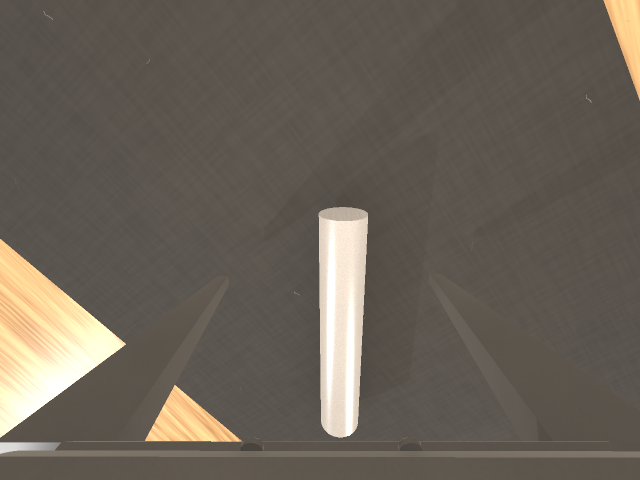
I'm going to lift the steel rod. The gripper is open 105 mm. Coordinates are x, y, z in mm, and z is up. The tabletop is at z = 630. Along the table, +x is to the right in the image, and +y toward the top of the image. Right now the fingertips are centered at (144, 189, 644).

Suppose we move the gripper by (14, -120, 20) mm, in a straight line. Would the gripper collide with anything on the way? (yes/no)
no
